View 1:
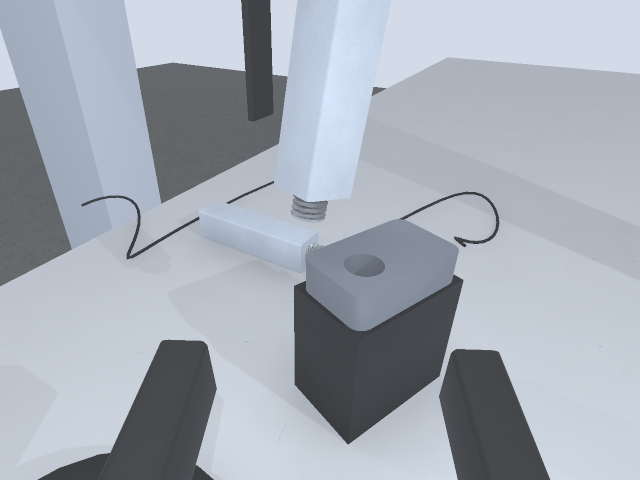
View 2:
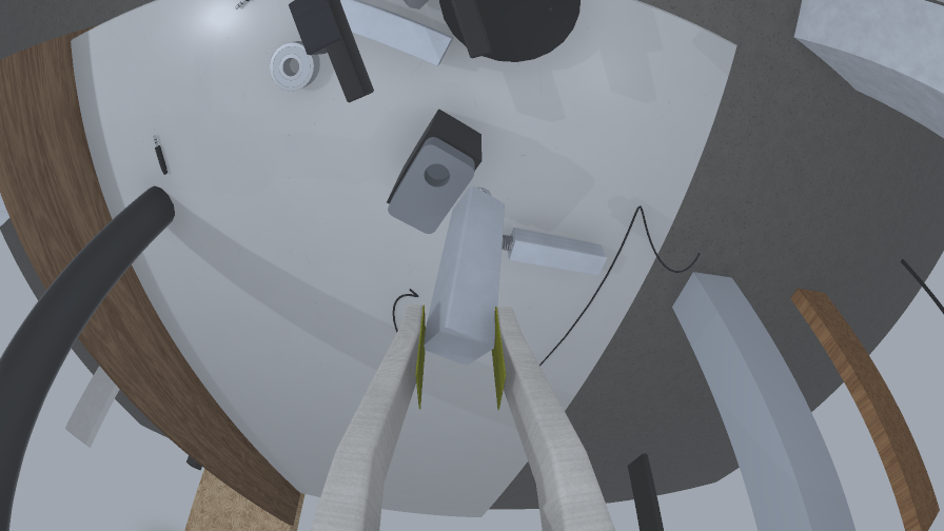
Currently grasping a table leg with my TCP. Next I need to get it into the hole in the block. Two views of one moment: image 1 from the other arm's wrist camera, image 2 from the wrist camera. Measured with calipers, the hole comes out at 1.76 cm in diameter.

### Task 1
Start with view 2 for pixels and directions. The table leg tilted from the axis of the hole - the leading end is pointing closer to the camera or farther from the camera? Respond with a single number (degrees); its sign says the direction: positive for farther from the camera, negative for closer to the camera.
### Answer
-10
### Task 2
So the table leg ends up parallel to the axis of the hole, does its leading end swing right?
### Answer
No
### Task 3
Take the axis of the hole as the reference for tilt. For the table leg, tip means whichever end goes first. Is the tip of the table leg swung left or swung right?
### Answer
It's swung right.
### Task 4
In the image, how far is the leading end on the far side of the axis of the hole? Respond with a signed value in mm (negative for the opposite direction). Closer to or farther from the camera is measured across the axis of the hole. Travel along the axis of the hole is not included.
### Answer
+5.4
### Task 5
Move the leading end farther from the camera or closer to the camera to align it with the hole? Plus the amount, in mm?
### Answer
5.4 mm closer
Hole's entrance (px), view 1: (364, 264)
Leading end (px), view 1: (307, 216)
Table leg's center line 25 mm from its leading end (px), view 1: (317, 161)
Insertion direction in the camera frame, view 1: [-0.03, 0.86, 0.51]
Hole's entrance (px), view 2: (436, 175)
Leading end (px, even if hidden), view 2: (479, 196)
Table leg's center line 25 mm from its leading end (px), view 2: (476, 220)
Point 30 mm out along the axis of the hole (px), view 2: (431, 195)
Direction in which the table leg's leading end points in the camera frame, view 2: [0.11, -0.74, 0.67]
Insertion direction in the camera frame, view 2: [0.02, -0.62, 0.78]
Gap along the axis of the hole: 13.3 mm
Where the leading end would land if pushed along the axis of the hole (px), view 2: (479, 187)
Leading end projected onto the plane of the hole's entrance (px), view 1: (307, 241)
